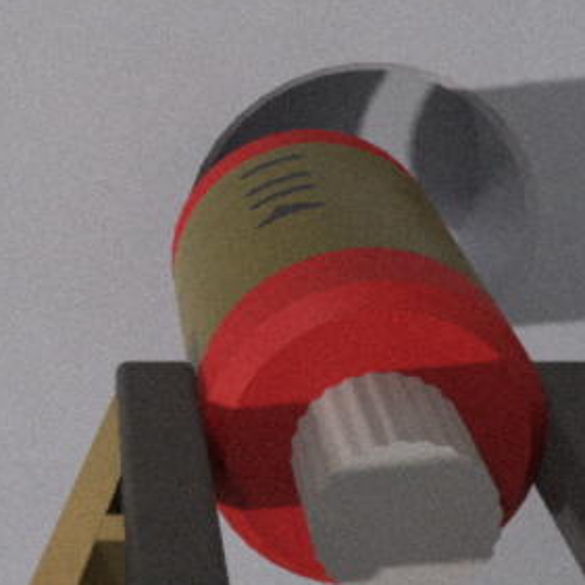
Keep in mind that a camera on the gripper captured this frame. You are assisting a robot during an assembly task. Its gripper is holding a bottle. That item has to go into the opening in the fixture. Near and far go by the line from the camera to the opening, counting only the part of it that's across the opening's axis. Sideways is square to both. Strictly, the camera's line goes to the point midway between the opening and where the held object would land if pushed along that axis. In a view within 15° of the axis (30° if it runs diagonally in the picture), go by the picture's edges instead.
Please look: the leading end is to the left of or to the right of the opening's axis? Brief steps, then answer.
Leading end at (301,249), opening at (361,233)
Gap along the axis ≈ 6.3 mm
Pushed straight in, it lands at (293,229)
Its miss has a component of 60.0 px to the left
Scale that way ≈ 8.32 px/mm
Offset = 60.0 / 8.32 = 7.2 mm
Final answer: Left
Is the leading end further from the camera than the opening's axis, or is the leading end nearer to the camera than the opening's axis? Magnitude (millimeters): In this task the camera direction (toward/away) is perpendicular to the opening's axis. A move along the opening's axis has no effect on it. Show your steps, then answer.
Leading end at (301,249), opening at (361,233)
Gap along the axis ≈ 6.3 mm
Pushed straight in, it lands at (293,229)
Its miss has a component of 30.0 px nearer to the camera
Scale that way ≈ 7.61 px/mm
Offset = 30.0 / 7.61 = 3.9 mm
Final answer: Nearer, 3.9 mm
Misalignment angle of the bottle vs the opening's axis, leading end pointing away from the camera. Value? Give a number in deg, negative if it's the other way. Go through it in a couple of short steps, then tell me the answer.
Leading end at (301,249)
50 mm back along its center line: (384,467)
If it were straight, that would be at (384,467)
The difference has a component of 0.0 px further from the camera
At about 10.21 px/mm, that's 0.0 / 10.21 = 0.0 mm
Its back end leans asin(0.0 / 50) = 0° that way
Final answer: 0
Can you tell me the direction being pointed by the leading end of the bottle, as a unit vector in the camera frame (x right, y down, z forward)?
[0.00, -0.33, 0.94]
